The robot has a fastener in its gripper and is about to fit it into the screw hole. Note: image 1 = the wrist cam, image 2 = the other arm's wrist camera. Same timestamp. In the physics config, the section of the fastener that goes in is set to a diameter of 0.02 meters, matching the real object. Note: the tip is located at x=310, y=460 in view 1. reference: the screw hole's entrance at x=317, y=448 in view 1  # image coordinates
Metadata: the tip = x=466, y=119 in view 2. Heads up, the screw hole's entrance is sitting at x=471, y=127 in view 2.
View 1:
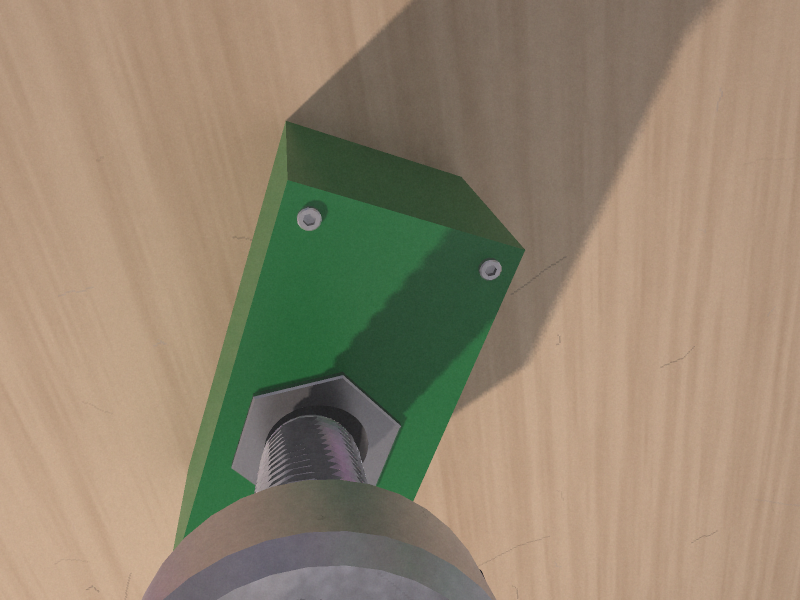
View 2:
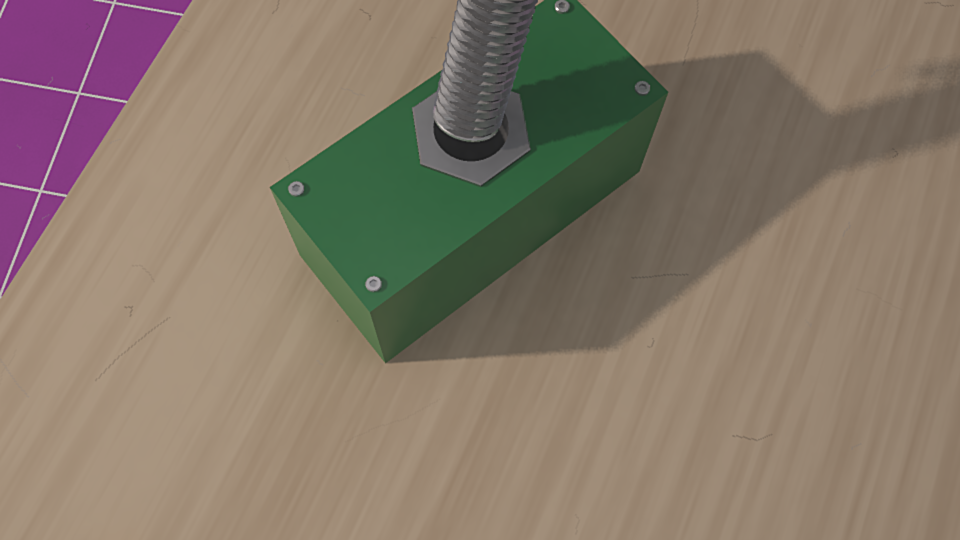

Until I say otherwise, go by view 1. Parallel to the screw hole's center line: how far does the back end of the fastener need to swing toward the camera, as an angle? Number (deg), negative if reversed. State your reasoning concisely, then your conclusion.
If it were straight, the fastener would be seen about 39° from end-on
It's seen about 17° from end-on
Its back end leans 39 - 17 = 22° toward the camera, so its tip points away from the camera
=> -22
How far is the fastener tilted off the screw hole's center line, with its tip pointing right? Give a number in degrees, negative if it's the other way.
0
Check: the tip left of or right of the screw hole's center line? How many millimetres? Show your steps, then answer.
Tip at x=310, y=460, screw hole at x=317, y=448
Gap along the axis ≈ 3.5 mm
Pushed straight in, it lands at x=309, y=449
Its miss has a component of 7.2 px left
Scale that way ≈ 4.84 px/mm
Offset = 7.2 / 4.84 = 1.5 mm
=> left, 1.5 mm
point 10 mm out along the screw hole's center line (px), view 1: x=319, y=480
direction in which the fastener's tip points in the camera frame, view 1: [-0.14, -0.06, 0.99]
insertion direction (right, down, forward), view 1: [-0.16, -0.43, 0.89]
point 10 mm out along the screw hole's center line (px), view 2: x=471, y=109
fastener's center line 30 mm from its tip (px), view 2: x=488, y=33
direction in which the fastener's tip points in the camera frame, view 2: [-0.20, 0.63, 0.75]
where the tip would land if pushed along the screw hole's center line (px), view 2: x=466, y=125
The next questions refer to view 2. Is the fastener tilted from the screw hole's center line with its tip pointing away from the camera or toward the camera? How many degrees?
toward, 19 deg
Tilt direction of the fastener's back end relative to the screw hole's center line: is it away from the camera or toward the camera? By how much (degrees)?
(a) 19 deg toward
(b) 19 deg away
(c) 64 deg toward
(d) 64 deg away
b
